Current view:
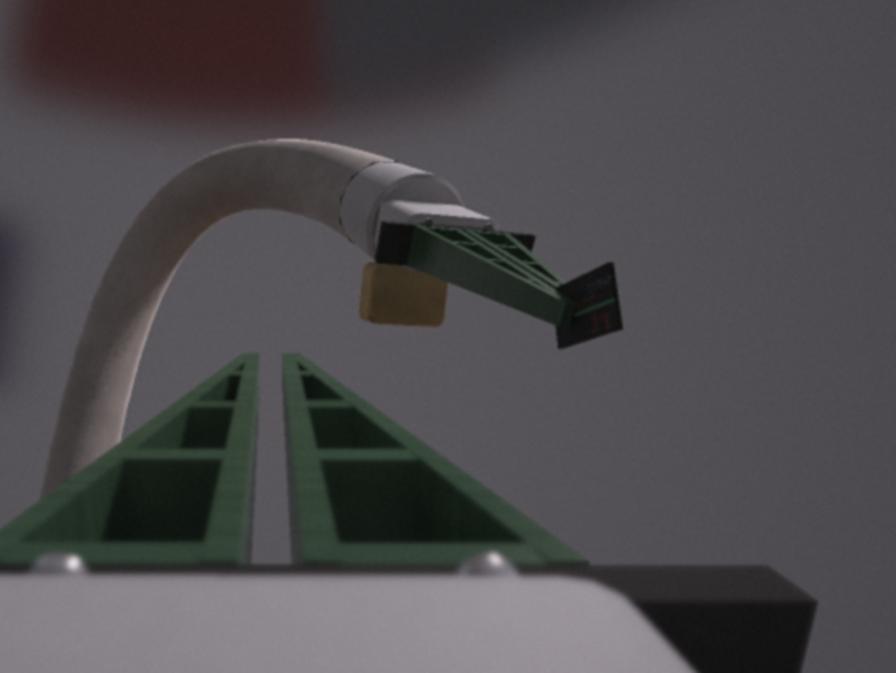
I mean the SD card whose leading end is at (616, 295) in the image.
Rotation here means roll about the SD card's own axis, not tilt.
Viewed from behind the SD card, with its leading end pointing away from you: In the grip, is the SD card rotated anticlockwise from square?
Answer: No
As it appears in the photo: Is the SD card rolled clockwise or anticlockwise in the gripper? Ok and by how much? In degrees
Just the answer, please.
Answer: Anticlockwise, 3°
